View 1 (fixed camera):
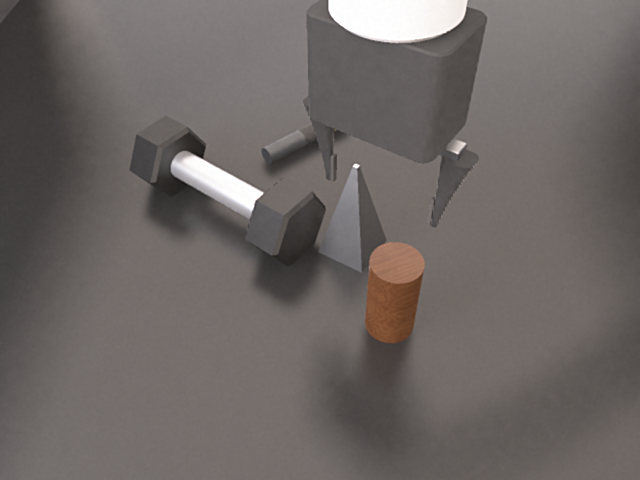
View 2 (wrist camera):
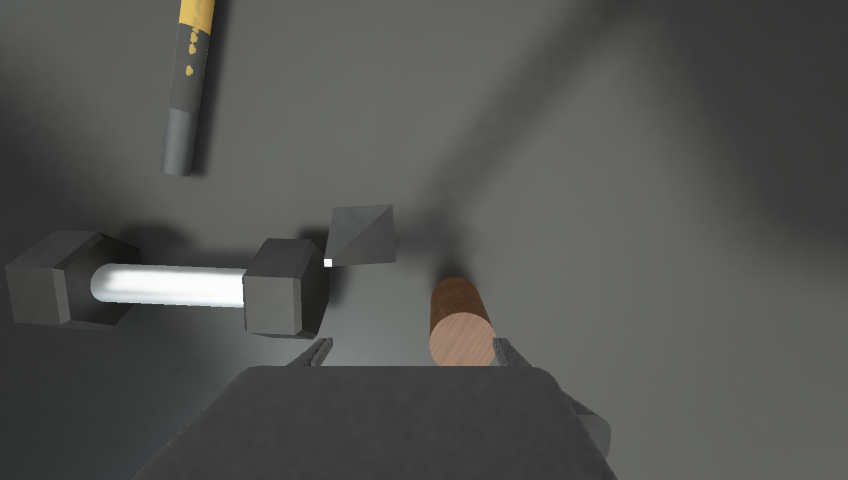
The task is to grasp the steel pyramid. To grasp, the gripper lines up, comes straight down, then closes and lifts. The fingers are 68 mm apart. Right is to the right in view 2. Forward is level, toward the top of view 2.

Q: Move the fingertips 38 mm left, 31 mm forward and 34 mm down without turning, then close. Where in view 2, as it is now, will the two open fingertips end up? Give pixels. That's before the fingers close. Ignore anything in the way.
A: [277, 254] and [408, 253]

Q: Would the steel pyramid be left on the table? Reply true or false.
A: false

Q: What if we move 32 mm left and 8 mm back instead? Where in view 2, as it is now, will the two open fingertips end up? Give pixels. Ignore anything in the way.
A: [260, 357] and [416, 357]

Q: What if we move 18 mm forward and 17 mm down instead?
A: [342, 288] and [487, 287]

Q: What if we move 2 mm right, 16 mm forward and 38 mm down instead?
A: [355, 280] and [484, 279]

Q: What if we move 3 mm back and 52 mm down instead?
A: [359, 305] and [476, 305]

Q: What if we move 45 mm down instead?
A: [355, 304] and [477, 304]

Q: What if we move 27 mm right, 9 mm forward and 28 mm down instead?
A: [401, 299] and [538, 299]

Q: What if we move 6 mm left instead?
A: [320, 341] and [479, 341]
